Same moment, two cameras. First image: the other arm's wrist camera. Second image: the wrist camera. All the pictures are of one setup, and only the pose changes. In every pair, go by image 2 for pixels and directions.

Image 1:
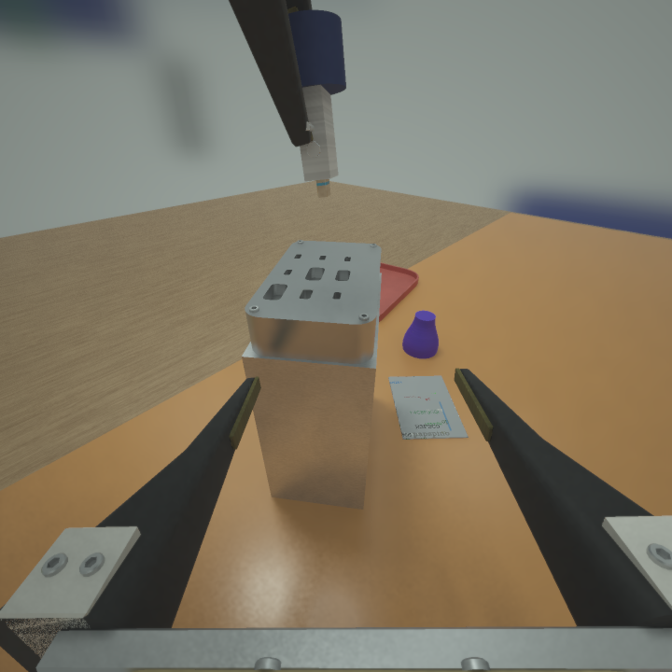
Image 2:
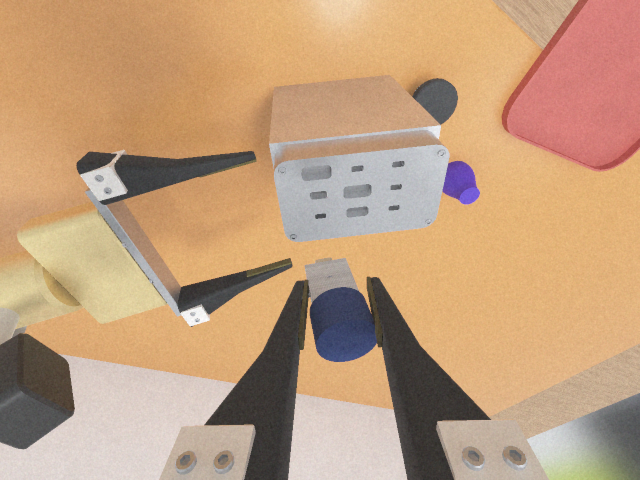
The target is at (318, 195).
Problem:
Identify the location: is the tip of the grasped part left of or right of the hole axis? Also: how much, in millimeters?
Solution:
left, 2.5 mm
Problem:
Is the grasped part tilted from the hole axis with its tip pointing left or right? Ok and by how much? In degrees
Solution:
left, 6 deg
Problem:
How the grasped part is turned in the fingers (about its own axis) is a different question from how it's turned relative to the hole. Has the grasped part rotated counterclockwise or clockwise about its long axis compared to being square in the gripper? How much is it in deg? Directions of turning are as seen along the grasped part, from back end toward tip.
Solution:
counterclockwise, 1 deg
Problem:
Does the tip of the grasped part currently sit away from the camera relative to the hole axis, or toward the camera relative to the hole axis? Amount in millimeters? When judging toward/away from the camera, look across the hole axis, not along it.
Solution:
away, 10.7 mm
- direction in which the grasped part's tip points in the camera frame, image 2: [-0.17, -0.54, 0.83]

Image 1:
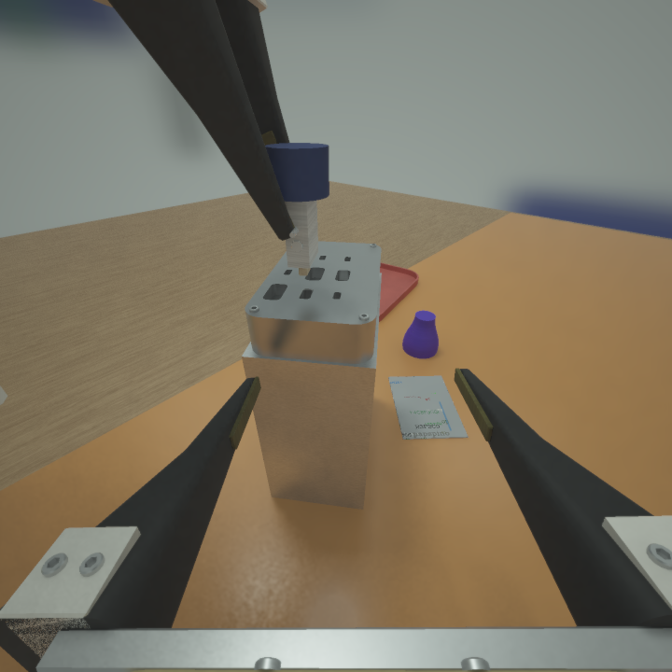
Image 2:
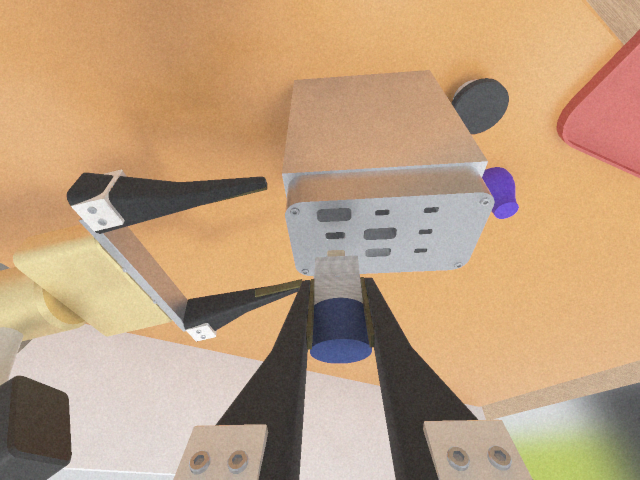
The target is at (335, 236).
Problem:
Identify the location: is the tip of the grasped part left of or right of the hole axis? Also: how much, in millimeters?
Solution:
0.0 mm
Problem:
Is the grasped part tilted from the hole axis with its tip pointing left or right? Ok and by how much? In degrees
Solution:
0 deg
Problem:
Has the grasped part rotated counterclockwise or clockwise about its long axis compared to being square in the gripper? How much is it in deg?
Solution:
0 deg
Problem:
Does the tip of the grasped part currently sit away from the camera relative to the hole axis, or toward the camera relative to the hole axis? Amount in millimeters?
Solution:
0.0 mm
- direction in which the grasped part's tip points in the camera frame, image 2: [0.00, -0.74, 0.67]

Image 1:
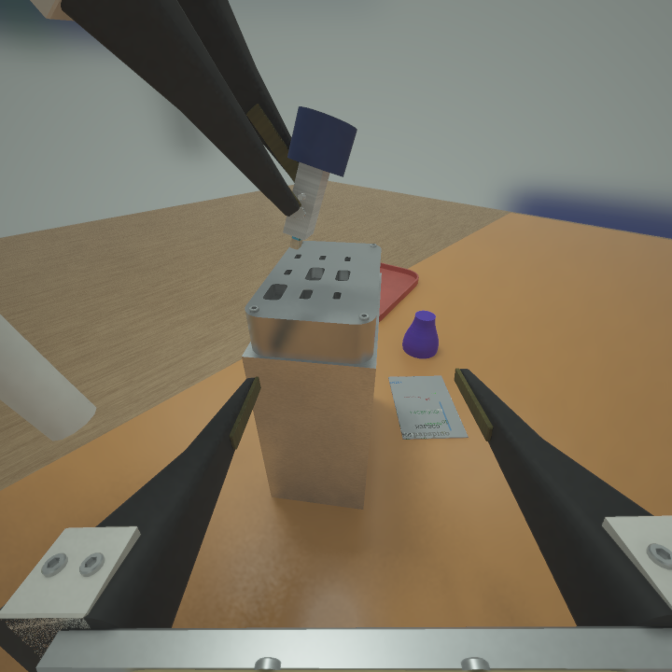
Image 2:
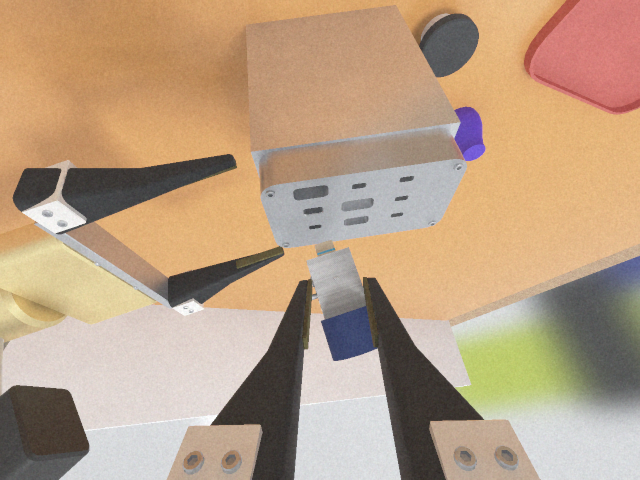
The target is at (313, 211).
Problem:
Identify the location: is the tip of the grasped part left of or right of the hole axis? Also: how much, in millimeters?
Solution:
right, 2.4 mm
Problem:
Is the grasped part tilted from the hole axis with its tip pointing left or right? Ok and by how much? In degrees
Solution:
left, 9 deg
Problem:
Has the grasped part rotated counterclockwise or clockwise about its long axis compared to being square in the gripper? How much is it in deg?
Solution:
clockwise, 4 deg
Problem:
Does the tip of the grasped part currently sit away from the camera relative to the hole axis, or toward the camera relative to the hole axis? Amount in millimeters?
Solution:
toward, 4.2 mm
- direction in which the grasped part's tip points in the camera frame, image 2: [-0.31, -0.92, 0.23]

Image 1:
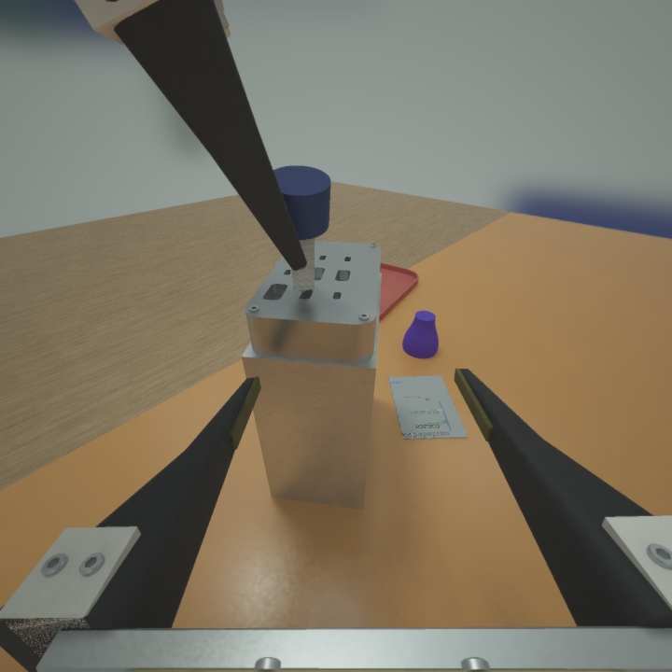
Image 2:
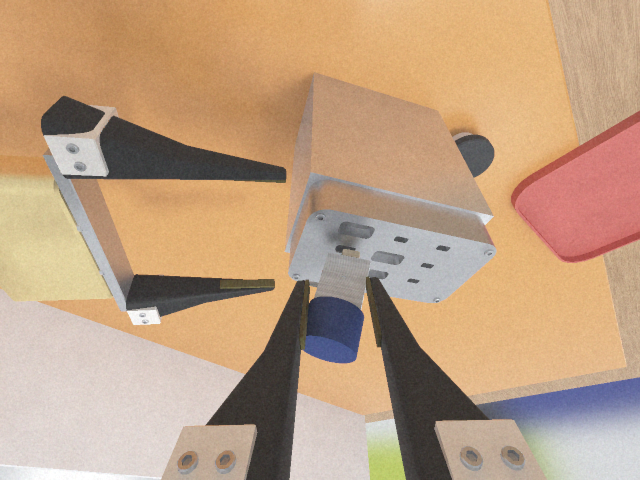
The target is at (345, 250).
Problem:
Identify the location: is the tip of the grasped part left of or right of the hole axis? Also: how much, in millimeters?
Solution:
right, 3.0 mm
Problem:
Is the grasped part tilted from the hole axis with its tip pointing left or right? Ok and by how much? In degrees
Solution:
right, 15 deg
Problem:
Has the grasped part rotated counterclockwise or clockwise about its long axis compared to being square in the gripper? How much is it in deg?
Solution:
clockwise, 2 deg
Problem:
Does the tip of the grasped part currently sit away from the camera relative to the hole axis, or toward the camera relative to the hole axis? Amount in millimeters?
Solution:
toward, 1.4 mm
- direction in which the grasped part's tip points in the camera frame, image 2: [0.26, -0.73, 0.63]
